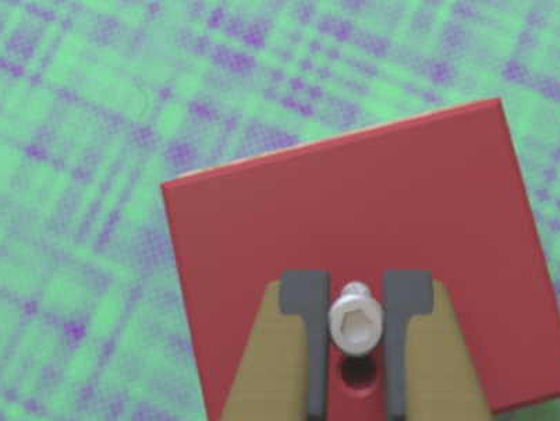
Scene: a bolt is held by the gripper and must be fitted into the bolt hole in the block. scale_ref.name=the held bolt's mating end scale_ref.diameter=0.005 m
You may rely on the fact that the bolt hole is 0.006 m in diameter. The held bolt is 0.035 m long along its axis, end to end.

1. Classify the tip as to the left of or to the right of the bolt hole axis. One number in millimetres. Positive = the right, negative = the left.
0
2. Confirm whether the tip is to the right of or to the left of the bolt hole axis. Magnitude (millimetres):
0 mm
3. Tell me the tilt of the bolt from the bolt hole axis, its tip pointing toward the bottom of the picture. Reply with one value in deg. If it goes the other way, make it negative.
0
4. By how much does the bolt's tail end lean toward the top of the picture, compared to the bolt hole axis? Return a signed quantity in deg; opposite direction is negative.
0
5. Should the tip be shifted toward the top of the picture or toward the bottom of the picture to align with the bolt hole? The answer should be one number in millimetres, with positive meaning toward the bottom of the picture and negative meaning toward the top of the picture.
12
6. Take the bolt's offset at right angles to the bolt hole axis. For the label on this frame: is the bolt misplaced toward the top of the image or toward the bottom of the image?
Top
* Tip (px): [355, 297]
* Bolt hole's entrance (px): [358, 372]
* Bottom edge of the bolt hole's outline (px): [358, 391]
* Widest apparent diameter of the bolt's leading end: 31 px
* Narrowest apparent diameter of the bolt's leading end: 29 px
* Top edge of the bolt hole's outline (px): [358, 352]
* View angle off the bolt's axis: 6°
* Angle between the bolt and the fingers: 28°
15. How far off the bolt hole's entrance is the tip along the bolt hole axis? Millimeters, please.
Can't tell exactly from nearly end-on: roughly 0 to 11 mm. A look from the side would settle it.
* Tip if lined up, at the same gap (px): [358, 378]
